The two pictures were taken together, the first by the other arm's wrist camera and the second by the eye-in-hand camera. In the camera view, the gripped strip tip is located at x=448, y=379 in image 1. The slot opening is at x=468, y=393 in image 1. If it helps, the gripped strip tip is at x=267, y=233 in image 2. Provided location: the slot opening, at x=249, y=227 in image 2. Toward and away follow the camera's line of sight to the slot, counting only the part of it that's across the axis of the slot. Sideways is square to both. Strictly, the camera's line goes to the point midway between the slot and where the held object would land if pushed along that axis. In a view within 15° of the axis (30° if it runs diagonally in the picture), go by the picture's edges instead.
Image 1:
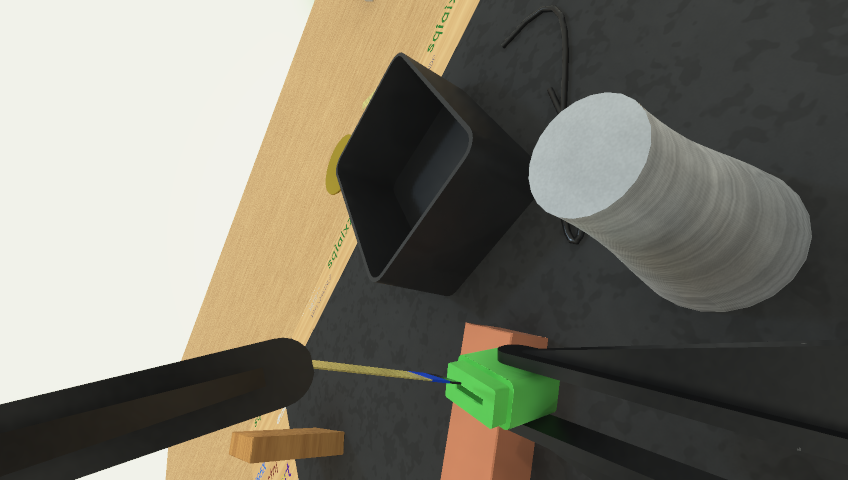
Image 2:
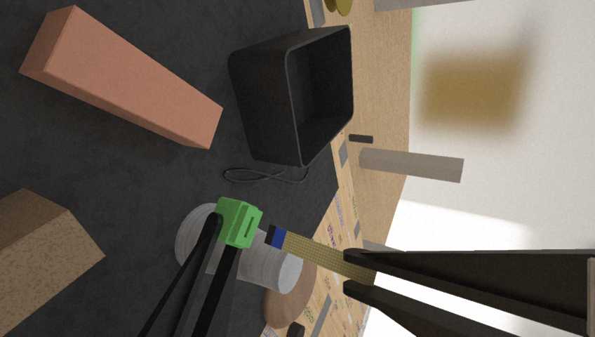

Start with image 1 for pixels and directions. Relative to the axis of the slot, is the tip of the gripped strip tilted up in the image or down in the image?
Down
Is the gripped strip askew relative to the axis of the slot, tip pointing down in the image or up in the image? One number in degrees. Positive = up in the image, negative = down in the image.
-12.8
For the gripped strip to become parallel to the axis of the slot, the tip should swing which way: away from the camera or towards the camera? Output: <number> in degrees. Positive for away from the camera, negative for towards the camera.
-11.5
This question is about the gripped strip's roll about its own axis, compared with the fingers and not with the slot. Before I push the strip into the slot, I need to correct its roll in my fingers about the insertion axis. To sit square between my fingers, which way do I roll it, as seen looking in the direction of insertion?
Counterclockwise
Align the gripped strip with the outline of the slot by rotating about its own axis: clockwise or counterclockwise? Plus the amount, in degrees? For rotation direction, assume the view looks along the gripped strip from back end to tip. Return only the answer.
10.5 deg clockwise
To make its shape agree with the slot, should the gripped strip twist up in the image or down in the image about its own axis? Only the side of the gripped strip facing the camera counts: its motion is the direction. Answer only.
Down
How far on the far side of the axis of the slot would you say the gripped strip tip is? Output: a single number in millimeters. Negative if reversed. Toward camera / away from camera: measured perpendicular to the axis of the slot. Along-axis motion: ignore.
-3
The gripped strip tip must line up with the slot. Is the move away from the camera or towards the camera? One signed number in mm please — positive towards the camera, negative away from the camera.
-3
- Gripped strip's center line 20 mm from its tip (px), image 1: x=386, y=372
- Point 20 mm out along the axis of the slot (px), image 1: x=405, y=411
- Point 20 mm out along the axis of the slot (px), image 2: x=277, y=235
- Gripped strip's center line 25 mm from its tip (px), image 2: x=312, y=251
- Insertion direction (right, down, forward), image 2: [-0.75, -0.06, 0.65]
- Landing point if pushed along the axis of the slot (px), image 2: x=256, y=230
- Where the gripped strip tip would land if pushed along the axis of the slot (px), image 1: x=470, y=373
